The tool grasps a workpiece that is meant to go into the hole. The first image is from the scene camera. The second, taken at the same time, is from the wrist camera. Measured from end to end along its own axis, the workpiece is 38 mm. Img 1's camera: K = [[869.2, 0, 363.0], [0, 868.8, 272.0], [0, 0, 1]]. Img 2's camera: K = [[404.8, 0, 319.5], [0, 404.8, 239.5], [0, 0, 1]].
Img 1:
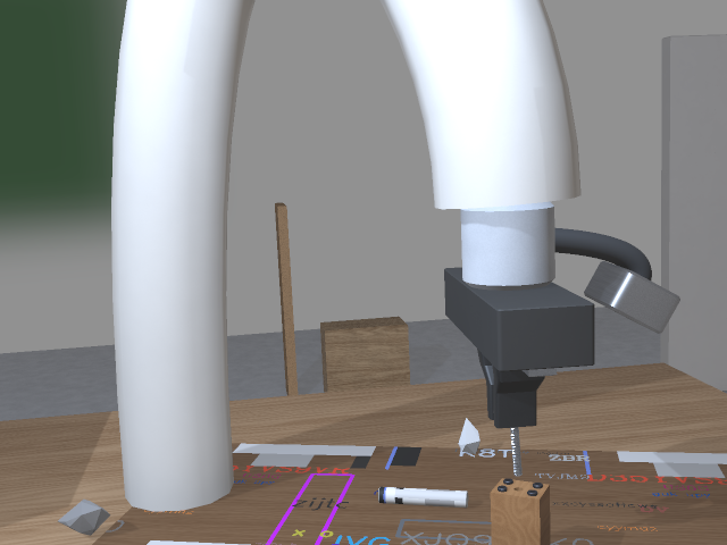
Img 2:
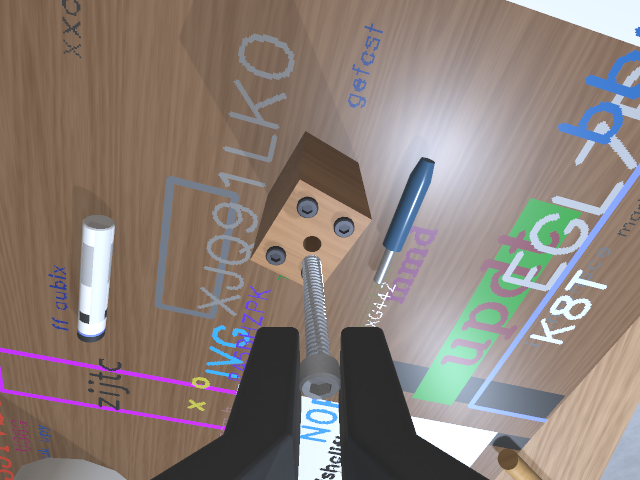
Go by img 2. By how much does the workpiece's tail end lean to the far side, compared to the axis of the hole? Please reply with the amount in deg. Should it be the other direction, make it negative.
4

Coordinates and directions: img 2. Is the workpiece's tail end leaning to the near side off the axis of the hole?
No

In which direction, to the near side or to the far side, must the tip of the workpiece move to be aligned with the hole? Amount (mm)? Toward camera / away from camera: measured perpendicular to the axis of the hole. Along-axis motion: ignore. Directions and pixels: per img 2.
0 mm

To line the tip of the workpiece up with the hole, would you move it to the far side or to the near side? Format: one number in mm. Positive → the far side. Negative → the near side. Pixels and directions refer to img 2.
0

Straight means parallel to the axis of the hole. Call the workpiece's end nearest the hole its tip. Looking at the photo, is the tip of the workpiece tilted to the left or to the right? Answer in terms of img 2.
To the left.

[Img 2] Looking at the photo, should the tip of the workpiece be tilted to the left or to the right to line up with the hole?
To the right.
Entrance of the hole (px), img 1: (518, 489)
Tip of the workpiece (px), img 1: (518, 474)
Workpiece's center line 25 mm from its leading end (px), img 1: (514, 434)
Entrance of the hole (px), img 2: (312, 244)
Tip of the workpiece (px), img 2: (311, 261)
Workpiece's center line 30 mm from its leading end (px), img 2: (318, 353)
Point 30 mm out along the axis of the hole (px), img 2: (309, 316)
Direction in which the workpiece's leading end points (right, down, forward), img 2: [-0.06, -0.56, 0.82]
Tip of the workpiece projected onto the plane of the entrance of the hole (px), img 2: (312, 244)
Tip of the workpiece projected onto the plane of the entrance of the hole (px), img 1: (518, 489)

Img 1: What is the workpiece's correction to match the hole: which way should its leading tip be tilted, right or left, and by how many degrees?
Left, 3 degrees

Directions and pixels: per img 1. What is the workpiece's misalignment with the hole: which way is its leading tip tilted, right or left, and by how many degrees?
Right, 3 degrees
